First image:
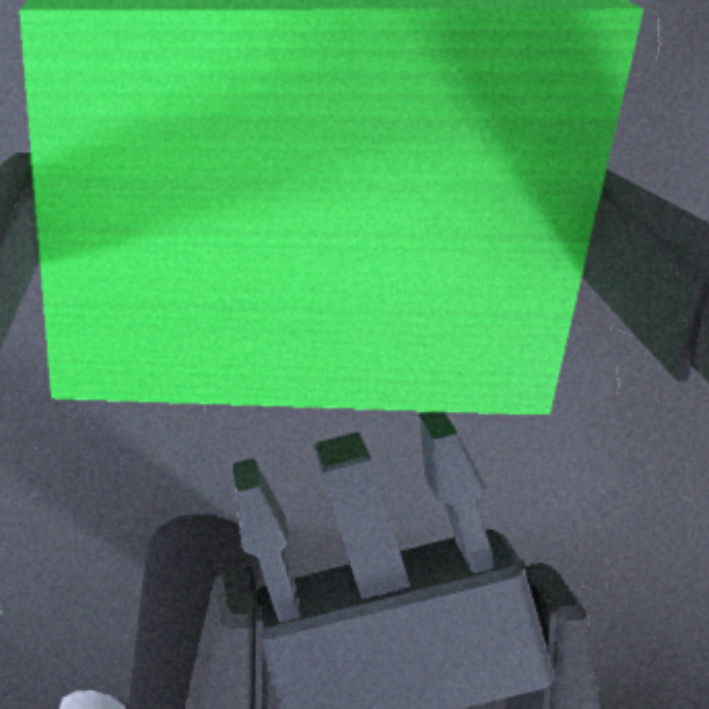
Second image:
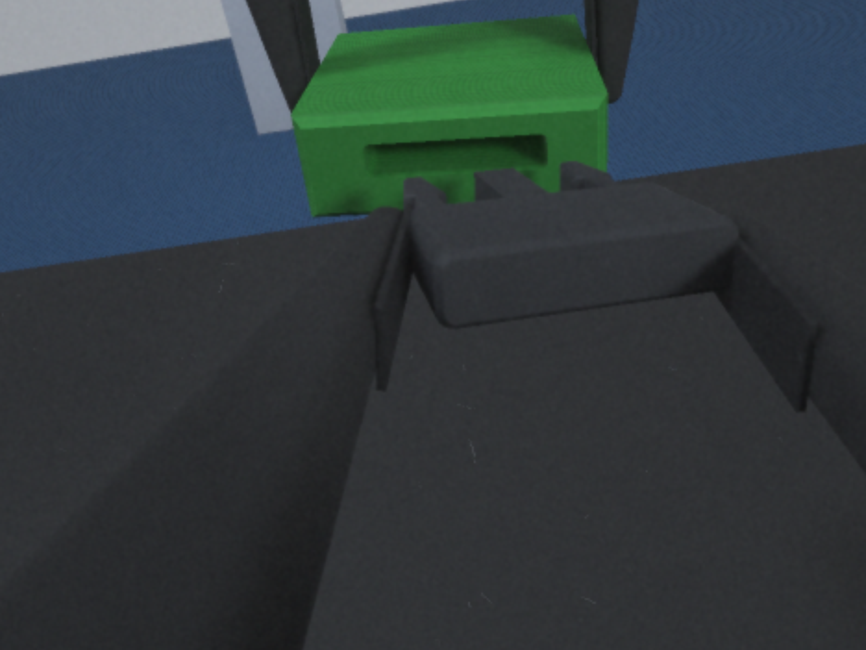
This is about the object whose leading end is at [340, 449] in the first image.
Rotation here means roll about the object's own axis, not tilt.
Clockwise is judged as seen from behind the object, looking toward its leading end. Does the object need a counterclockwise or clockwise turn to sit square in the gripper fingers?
clockwise
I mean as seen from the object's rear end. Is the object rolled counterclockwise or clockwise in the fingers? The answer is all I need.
counterclockwise
